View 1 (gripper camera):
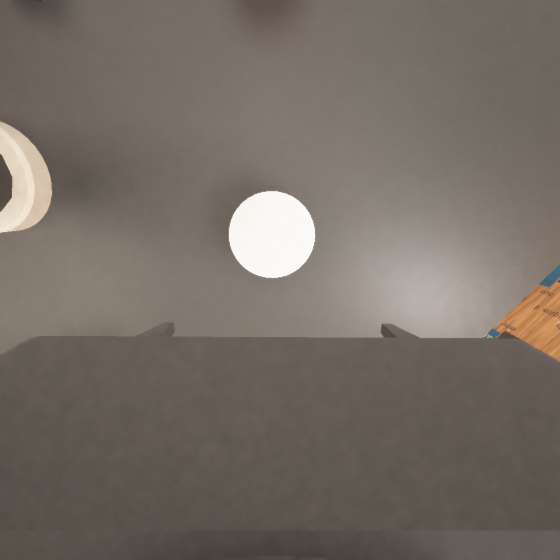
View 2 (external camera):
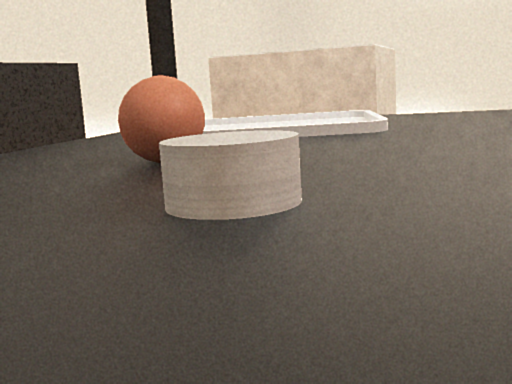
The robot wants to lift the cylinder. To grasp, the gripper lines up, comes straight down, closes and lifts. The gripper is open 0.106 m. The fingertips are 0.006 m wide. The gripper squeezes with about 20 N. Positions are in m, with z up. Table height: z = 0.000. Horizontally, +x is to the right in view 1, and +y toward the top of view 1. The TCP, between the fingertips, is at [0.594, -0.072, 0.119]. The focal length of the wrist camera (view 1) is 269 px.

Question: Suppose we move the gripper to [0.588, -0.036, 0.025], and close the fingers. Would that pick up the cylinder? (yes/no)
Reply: yes

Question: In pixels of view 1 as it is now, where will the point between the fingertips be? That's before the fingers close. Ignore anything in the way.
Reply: [270, 235]

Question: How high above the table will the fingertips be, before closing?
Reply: 0.025 m

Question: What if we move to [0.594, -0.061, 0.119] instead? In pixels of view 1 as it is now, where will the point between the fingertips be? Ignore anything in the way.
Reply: [277, 307]

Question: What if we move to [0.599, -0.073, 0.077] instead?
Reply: [285, 300]
